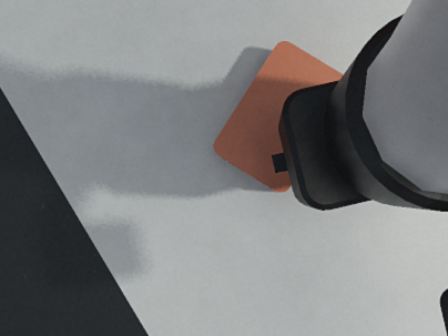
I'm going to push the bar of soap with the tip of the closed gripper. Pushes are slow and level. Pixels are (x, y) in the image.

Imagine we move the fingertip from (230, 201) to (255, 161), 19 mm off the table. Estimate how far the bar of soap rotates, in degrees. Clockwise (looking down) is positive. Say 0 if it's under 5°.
0

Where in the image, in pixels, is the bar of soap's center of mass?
(281, 118)

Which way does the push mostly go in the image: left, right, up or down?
up
